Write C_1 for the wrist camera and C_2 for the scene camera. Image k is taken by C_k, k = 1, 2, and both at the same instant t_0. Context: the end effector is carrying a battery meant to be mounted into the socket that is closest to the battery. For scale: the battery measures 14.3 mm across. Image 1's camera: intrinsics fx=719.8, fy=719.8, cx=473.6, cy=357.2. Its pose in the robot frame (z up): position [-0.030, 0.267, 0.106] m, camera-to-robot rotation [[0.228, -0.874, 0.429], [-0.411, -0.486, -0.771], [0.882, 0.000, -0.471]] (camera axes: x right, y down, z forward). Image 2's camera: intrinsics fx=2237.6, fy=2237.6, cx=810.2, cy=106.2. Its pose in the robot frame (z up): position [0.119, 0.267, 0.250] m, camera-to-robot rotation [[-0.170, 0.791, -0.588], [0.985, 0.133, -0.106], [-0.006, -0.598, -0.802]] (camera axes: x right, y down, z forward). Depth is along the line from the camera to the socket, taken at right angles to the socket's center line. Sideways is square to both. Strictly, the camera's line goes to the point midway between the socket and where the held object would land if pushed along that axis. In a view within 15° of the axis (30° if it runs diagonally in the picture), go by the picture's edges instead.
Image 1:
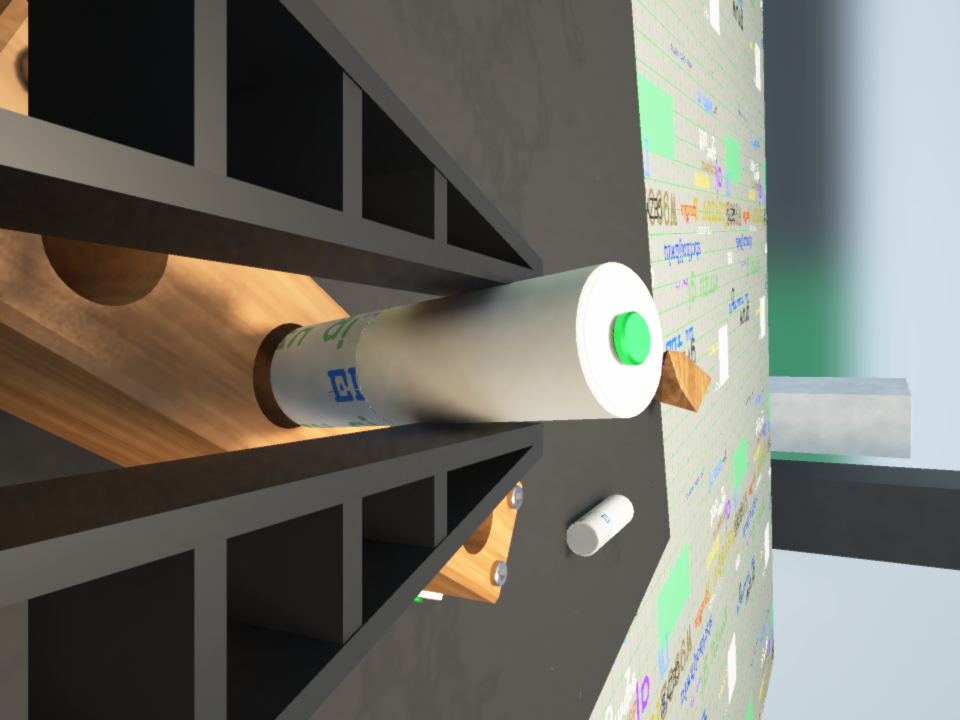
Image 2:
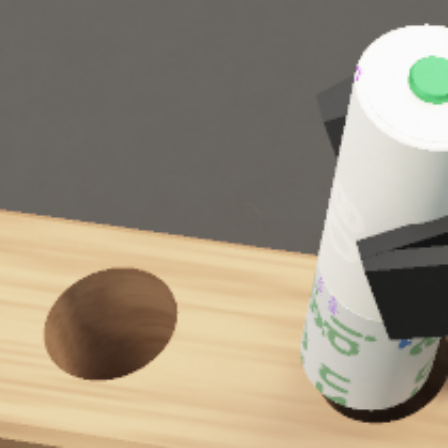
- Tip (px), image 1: (314, 376)
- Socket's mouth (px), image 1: (291, 375)
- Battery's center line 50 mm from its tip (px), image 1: (626, 339)
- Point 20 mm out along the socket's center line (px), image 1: (413, 377)
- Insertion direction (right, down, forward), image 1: [-0.88, 0.00, 0.47]
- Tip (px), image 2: (366, 353)
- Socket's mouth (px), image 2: (383, 364)
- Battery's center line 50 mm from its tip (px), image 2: (434, 84)
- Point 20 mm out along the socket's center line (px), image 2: (353, 265)
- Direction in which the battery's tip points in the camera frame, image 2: [-0.28, 0.58, 0.77]
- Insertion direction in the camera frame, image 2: [0.01, 0.60, 0.80]
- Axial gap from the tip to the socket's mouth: 3 mm
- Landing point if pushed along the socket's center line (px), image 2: (371, 366)
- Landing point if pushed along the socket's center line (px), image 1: (298, 376)
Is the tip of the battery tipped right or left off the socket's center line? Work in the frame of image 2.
Left
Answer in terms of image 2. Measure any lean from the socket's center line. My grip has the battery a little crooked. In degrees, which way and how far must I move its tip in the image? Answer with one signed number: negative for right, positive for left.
-15°
